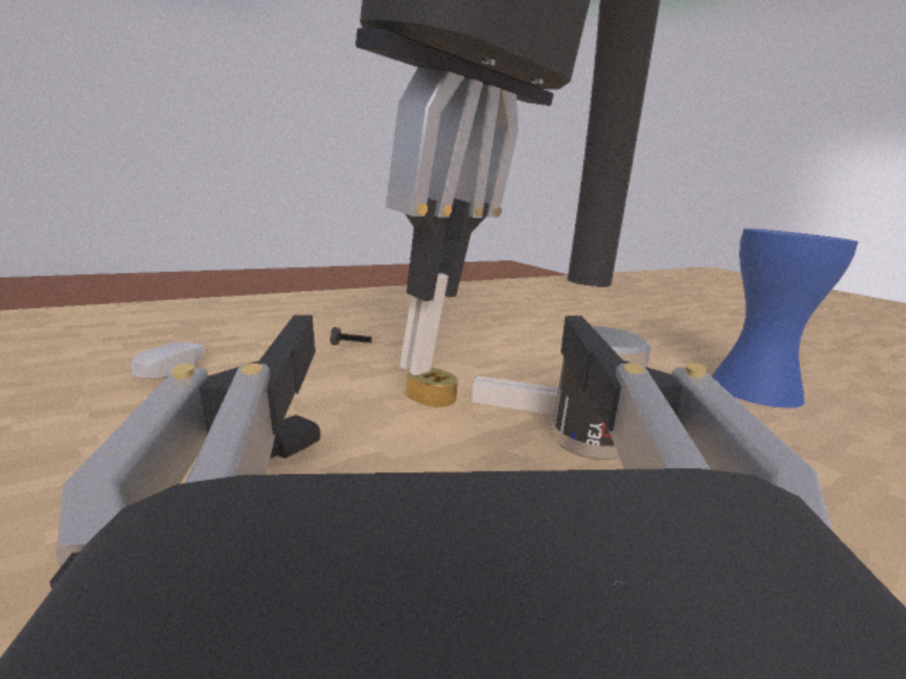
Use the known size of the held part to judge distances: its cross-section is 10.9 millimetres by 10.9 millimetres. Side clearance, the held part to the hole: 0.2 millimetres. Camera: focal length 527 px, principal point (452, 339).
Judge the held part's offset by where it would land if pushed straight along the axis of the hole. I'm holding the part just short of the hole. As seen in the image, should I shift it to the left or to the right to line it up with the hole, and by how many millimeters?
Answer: To the right, 11 mm
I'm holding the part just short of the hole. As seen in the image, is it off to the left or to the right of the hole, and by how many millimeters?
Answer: To the left, 11 mm
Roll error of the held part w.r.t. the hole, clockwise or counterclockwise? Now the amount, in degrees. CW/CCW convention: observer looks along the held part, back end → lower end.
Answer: Can't tell exactly from this view: probably between 6 deg clockwise and 25 deg counterclockwise. I'd look again from closer, or from another side.
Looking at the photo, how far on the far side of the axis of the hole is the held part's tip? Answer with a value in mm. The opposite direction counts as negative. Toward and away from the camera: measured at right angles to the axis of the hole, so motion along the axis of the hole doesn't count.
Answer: -12
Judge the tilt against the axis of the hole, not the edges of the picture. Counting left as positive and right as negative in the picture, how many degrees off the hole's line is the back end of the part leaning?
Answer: -6°
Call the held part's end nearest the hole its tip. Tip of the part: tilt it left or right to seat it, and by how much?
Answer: Right by 6°
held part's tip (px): (414, 369)
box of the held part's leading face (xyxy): [401, 364, 427, 375]
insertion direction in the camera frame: [-0.09, 0.95, 0.29]
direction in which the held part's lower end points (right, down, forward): [-0.18, 0.92, 0.36]
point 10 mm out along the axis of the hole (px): (437, 358)
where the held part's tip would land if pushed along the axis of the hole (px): (413, 383)
